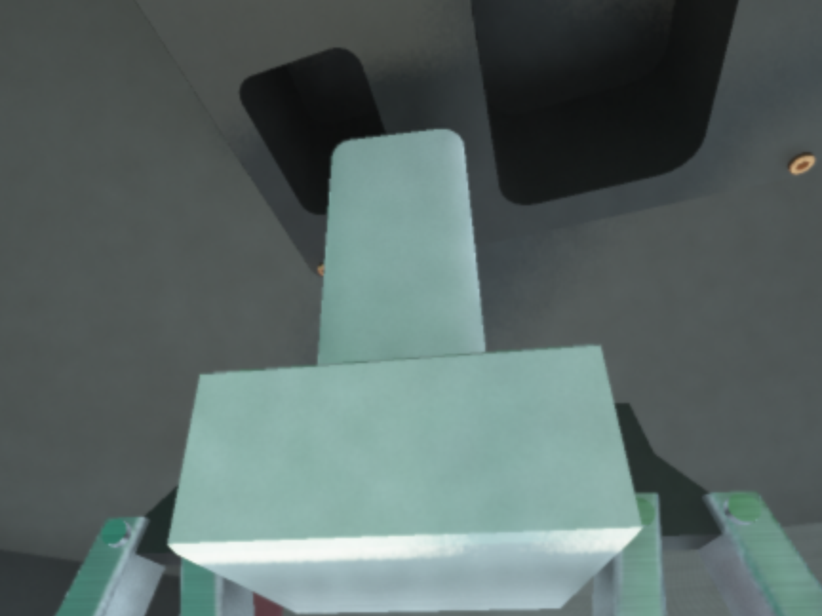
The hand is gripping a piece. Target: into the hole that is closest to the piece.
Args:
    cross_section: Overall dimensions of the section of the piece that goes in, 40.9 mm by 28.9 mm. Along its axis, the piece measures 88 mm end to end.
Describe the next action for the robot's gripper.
Swing the piece's back end 2.0° farther from the camera, pivoting on its leading end. Turn it 10.0° counterclockwise, as seen from its back end. Move the piece 0.0191 m left and 0.0054 m closer to the camera. Then slide it straight in.
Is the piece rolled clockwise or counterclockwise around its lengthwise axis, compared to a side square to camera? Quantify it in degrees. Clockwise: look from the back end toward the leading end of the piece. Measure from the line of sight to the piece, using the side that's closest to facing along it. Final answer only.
counterclockwise, 4.7°
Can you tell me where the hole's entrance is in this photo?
(327, 144)
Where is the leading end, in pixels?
(404, 211)
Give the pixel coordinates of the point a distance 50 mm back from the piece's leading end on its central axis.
(408, 388)
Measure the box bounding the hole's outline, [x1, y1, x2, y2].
[229, 40, 407, 218]
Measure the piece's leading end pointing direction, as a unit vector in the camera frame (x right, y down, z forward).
[0.00, -0.88, 0.47]
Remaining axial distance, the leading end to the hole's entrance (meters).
0.0160 m
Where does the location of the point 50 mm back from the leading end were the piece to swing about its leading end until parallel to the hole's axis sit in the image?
(408, 392)
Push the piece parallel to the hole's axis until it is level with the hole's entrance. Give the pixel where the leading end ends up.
(403, 165)
